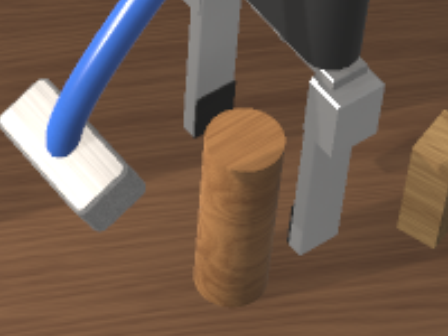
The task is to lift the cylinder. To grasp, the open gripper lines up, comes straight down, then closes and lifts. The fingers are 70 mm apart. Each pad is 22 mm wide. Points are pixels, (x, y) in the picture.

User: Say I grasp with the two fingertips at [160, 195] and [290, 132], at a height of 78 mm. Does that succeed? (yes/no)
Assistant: yes
